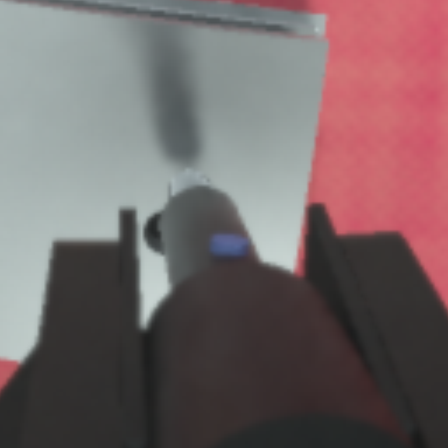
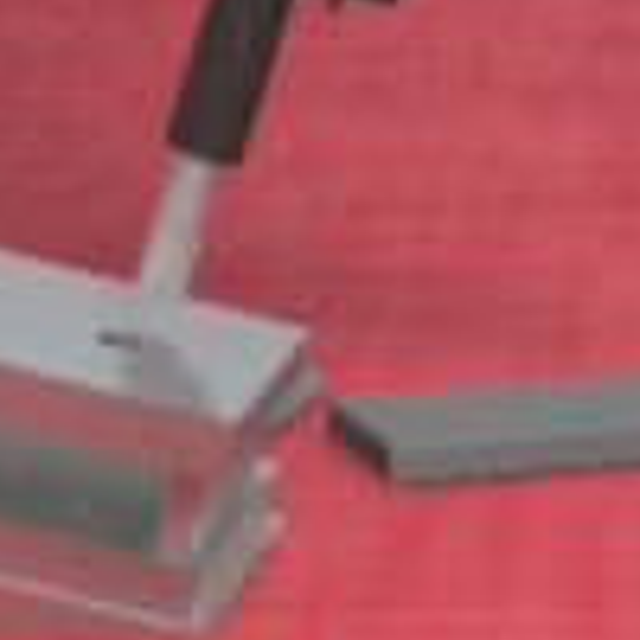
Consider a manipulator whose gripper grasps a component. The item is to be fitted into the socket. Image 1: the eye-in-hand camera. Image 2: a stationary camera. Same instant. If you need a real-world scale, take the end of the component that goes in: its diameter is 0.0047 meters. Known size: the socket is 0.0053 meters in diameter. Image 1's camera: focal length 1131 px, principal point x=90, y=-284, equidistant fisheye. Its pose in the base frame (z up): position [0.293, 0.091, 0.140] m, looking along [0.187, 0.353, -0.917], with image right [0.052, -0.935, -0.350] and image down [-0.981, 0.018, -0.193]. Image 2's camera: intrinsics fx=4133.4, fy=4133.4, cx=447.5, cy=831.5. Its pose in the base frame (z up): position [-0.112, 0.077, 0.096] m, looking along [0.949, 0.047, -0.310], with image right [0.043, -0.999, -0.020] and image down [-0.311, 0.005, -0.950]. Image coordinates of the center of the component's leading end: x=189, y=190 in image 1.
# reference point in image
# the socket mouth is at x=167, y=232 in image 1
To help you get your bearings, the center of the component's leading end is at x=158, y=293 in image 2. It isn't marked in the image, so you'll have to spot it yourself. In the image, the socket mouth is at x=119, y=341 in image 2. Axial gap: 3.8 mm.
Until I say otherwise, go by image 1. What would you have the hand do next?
Tilt the component's tail end 5° left, pivoting on its tip. Move the component 1.7 mm left and 6.1 mm away from the camera. Then push it straight in.
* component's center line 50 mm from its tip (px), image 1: x=244, y=366
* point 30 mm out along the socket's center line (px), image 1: x=150, y=329
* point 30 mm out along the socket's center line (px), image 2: x=186, y=19
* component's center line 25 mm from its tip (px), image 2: x=239, y=35
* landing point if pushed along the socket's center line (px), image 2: x=149, y=332
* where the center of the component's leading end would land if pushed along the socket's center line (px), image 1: x=190, y=182
